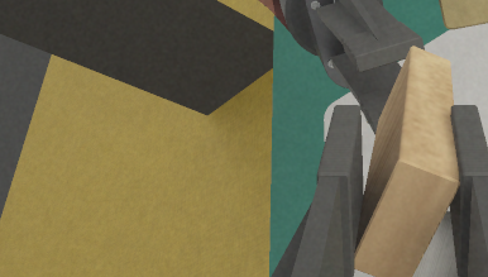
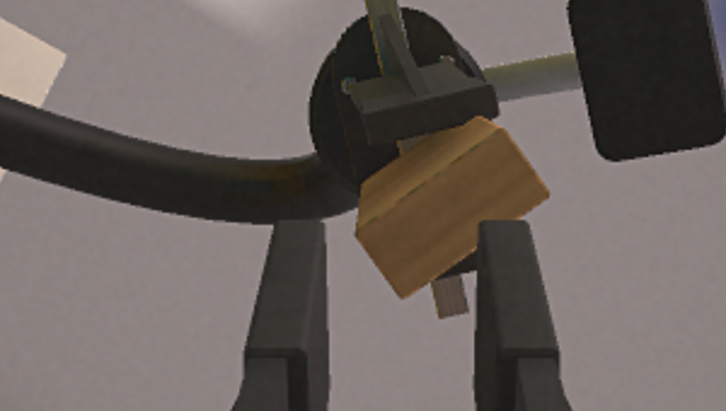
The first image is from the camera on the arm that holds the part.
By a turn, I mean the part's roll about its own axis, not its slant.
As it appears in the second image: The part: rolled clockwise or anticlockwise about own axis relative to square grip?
anticlockwise
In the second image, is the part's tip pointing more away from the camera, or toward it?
toward
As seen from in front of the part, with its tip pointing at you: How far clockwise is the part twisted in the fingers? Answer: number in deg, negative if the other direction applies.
-22
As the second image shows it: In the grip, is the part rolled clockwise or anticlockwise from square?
anticlockwise
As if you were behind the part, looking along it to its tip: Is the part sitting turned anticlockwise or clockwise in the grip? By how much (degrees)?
22 degrees clockwise
